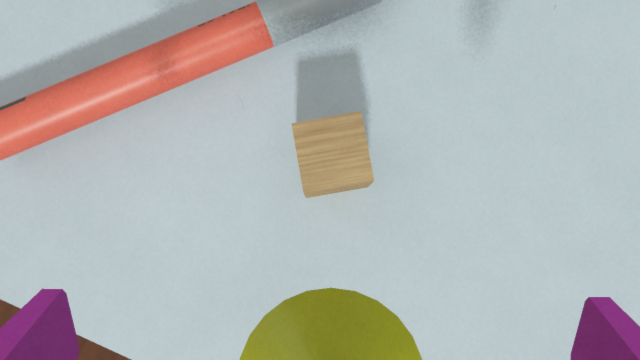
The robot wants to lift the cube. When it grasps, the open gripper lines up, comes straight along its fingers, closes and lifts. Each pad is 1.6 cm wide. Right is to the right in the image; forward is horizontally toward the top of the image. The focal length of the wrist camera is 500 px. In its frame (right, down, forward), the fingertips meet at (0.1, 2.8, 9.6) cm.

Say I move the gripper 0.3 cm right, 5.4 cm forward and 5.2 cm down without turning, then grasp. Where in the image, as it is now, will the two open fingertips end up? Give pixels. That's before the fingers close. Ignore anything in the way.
(175, 113) and (491, 116)

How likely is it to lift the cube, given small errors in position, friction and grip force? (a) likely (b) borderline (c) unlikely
b

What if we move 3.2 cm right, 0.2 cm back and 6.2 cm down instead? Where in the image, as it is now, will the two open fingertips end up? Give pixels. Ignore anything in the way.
(273, 292) and (582, 297)
